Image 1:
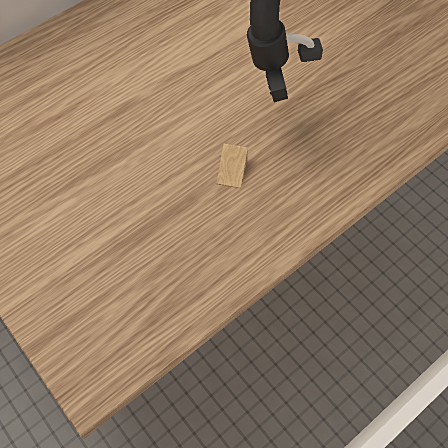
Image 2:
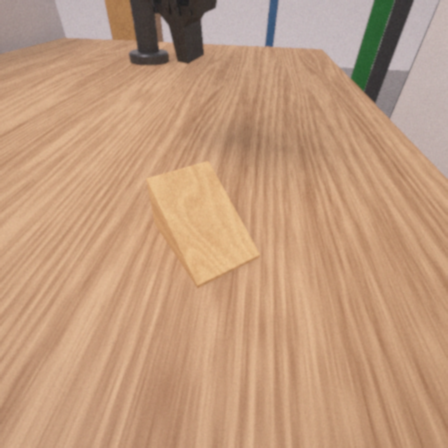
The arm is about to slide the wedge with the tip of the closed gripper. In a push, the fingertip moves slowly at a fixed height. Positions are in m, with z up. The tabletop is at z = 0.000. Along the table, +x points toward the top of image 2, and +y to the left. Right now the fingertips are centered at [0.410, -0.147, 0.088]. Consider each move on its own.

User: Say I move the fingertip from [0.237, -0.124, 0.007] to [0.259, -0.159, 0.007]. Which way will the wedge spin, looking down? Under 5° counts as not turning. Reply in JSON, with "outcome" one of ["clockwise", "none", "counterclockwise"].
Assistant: {"outcome": "counterclockwise"}

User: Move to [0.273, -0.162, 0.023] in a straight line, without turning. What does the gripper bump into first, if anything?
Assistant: The wedge

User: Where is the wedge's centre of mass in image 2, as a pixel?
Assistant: [196, 217]

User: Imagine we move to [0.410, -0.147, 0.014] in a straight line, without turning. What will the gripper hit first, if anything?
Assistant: Nothing

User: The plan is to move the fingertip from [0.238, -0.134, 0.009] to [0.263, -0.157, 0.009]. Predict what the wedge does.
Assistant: It slides, and turns counterclockwise by about 25° (seen from above).

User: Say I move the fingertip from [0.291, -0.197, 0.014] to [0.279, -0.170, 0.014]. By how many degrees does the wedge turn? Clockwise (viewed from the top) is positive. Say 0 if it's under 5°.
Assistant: 0

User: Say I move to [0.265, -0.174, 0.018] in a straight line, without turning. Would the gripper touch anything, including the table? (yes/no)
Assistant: yes

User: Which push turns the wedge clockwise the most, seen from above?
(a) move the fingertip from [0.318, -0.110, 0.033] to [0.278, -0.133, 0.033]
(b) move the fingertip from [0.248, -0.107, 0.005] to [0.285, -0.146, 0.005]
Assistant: (b)

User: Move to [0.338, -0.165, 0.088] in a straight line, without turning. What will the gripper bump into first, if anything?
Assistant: Nothing

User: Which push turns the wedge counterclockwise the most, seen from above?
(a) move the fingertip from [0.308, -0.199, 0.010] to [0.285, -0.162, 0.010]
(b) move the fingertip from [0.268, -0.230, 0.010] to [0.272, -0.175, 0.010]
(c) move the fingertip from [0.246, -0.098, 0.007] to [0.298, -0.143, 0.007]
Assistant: (a)
